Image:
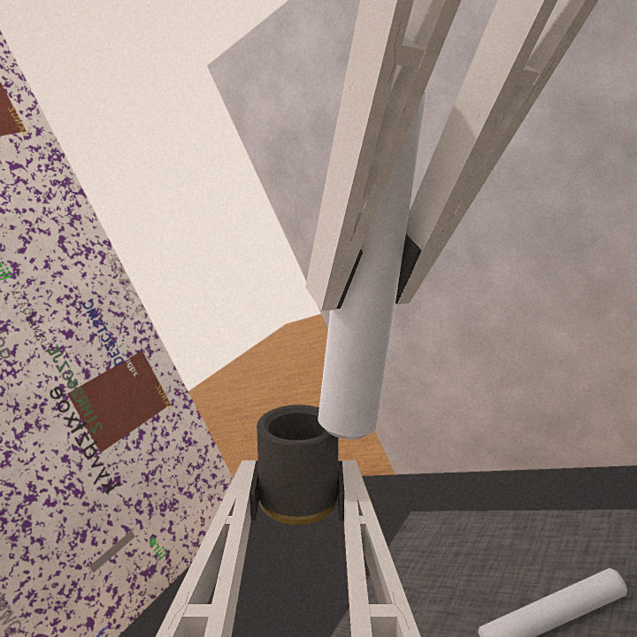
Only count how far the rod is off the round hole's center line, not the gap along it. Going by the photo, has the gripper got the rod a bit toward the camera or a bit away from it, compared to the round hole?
A bit toward the camera, 6.5 mm.

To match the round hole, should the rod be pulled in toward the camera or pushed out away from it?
Pushed out

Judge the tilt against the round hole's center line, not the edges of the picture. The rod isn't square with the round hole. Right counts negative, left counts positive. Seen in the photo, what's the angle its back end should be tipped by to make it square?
6°

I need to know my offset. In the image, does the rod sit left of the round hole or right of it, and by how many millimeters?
Right of it, 13.1 mm

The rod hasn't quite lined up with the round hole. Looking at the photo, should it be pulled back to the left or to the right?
It should be pulled back to the left.
